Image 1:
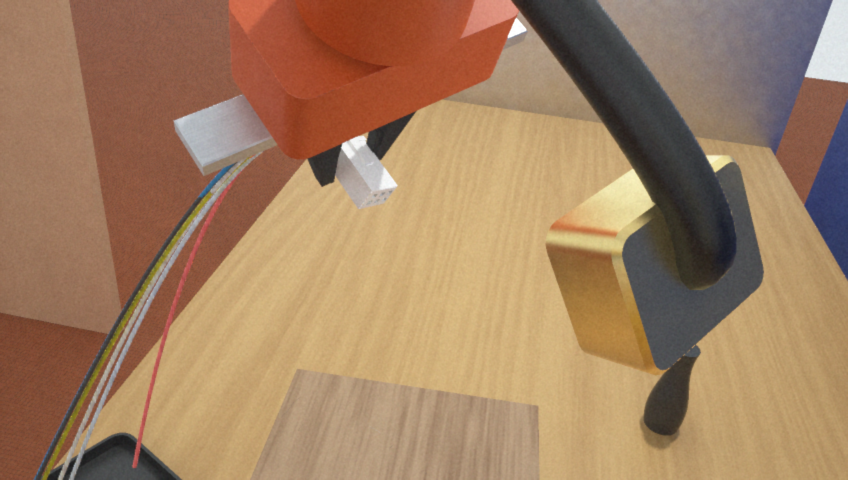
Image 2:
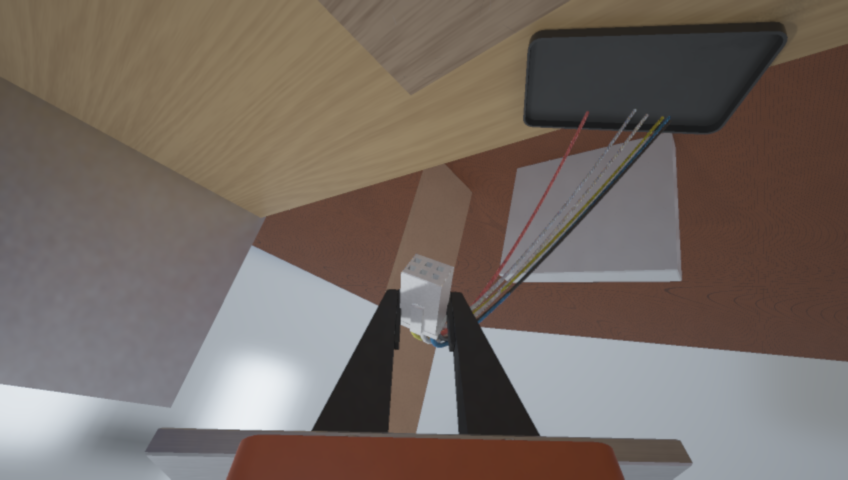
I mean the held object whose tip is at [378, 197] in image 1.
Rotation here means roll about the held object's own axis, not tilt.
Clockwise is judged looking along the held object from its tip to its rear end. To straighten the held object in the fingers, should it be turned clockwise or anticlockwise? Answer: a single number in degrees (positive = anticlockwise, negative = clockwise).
25.5
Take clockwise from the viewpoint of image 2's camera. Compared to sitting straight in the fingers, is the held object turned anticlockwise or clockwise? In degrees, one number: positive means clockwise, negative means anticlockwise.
25.5
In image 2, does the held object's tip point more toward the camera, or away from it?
Toward
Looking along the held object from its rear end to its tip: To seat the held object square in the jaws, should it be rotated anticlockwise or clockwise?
Clockwise
